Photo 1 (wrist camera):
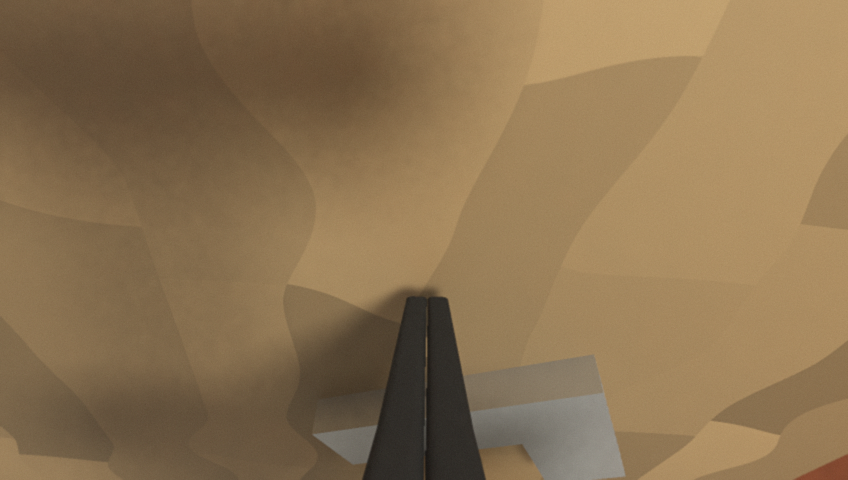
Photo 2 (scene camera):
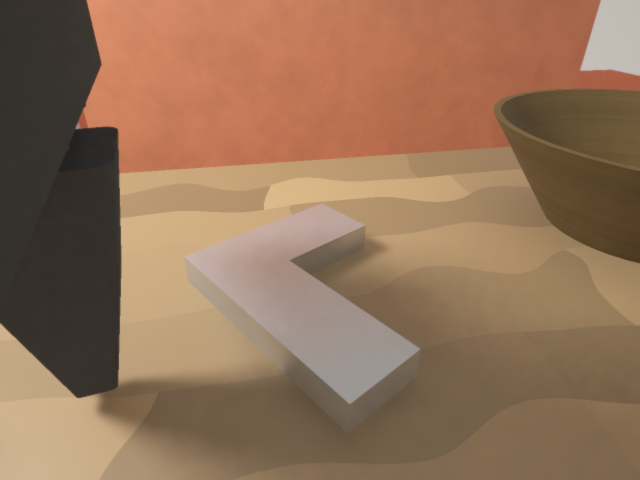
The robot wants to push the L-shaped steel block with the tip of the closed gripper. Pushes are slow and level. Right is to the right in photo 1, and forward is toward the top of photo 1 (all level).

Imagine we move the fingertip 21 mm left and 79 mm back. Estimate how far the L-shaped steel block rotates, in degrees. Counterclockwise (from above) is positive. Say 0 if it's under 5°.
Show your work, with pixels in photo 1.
The push goes from (427, 306) to (367, 432).
In photo 1, it goes mostly down.
The center of mass is at (498, 425).
The push's line passes left of the center of mass.
Pushing down, left of the center of mass, turns it counterclockwise.
Answer: 25
